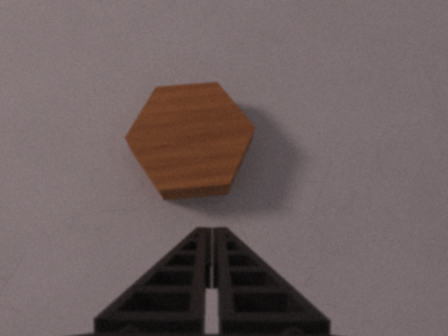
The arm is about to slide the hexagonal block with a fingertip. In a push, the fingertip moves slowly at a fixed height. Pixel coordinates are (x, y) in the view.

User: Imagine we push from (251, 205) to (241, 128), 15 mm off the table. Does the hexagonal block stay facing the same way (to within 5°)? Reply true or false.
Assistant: false
